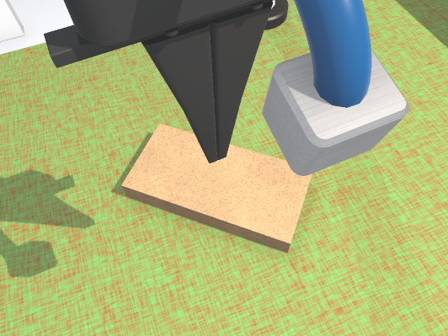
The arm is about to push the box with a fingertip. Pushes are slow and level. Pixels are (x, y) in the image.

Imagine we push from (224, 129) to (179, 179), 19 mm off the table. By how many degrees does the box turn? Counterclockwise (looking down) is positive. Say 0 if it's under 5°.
33
